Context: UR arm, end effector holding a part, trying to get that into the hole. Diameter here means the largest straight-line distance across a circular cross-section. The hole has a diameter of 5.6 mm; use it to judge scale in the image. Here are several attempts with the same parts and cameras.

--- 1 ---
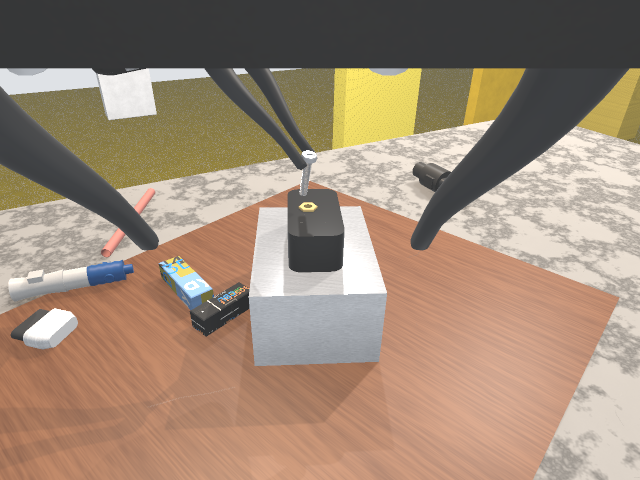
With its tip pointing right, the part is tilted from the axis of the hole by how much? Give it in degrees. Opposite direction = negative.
-8
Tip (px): (303, 193)
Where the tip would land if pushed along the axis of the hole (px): (303, 206)

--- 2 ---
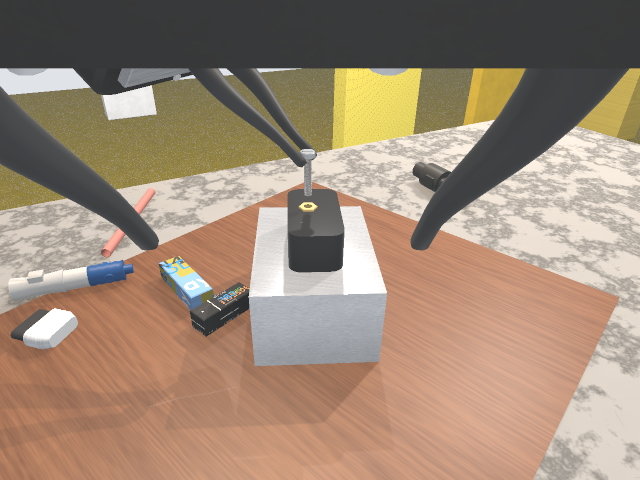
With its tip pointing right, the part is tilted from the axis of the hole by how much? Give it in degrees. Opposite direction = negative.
1
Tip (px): (308, 194)
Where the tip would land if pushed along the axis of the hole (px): (308, 206)
